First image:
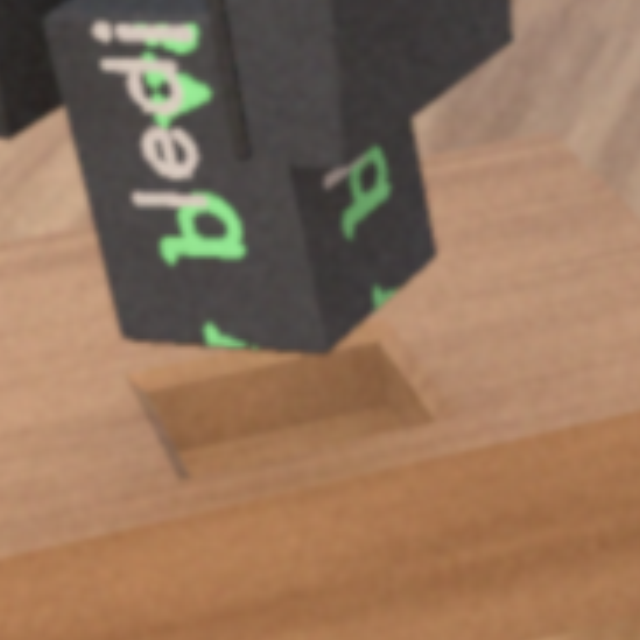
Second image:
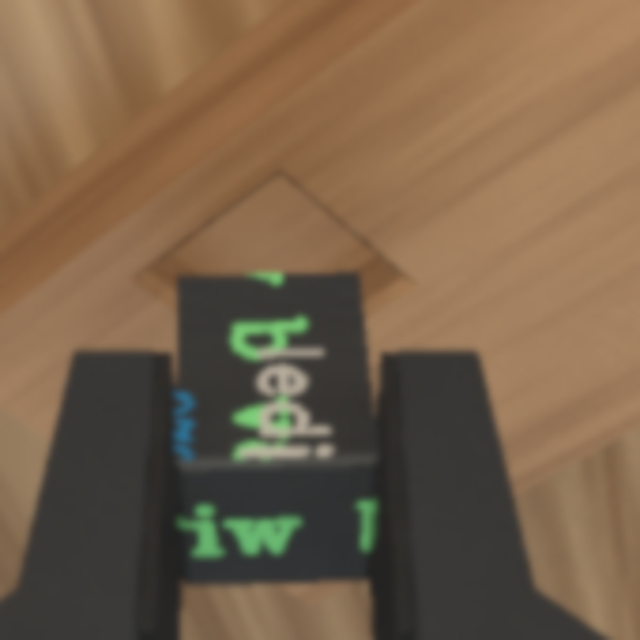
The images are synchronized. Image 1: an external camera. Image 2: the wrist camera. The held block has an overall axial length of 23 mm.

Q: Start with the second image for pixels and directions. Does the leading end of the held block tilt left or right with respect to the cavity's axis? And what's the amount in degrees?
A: 2° left
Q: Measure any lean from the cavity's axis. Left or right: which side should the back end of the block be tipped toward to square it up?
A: Left
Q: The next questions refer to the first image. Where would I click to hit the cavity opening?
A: x=288, y=395
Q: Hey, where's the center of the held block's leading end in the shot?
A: x=283, y=303
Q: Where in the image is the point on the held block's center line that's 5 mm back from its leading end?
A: x=269, y=235
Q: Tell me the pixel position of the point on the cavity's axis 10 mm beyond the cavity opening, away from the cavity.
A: x=264, y=261
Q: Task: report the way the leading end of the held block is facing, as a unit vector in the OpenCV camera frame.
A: [0.10, 0.84, 0.53]
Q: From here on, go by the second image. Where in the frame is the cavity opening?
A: x=274, y=281
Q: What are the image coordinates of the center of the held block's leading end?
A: x=268, y=335
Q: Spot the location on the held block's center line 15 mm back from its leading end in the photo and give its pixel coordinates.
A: x=274, y=455
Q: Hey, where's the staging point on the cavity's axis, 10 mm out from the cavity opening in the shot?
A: x=275, y=356
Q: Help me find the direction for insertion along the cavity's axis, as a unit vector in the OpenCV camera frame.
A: [-0.02, -0.74, 0.67]
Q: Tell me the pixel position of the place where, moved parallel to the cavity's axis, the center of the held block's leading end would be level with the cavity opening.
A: x=268, y=286
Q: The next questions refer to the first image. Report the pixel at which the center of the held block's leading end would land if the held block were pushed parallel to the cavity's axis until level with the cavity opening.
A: x=299, y=392
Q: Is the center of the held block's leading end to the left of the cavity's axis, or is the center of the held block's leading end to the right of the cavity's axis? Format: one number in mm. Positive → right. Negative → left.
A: 0.8
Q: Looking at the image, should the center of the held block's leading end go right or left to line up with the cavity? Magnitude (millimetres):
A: 0.8 mm left
